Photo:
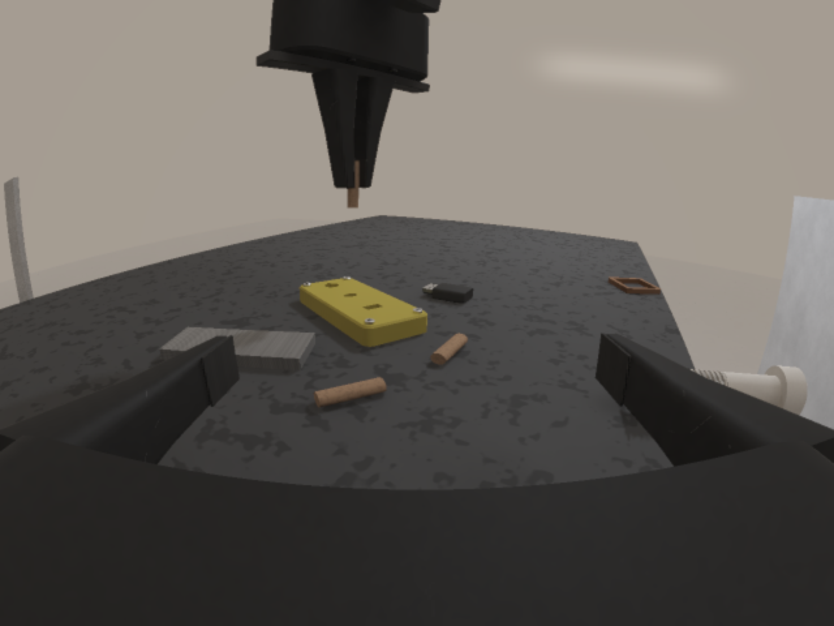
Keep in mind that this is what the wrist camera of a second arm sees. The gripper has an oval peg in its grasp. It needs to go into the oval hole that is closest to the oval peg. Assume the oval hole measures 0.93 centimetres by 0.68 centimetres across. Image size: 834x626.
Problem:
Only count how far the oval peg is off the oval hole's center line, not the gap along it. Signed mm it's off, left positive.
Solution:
-2.2 mm
